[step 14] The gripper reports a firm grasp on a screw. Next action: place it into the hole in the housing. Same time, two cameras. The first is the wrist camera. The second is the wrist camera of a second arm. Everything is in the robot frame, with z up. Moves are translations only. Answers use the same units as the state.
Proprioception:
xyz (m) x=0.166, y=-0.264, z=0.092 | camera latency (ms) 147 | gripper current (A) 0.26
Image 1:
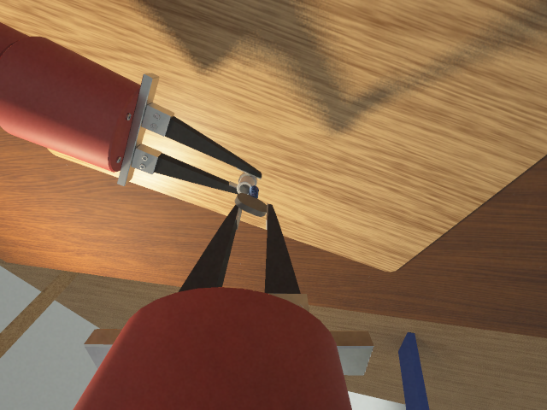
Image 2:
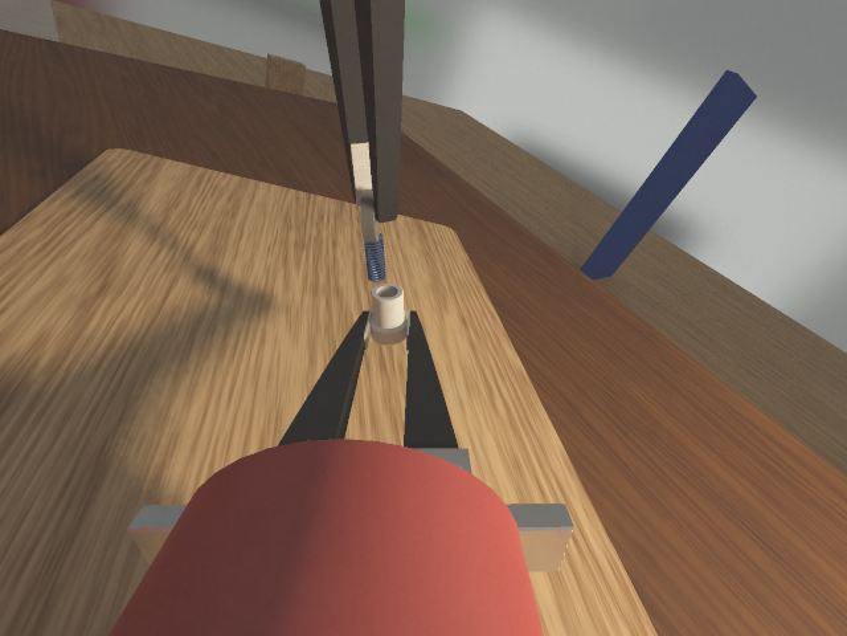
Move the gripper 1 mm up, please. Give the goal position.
x=0.166, y=-0.264, z=0.093
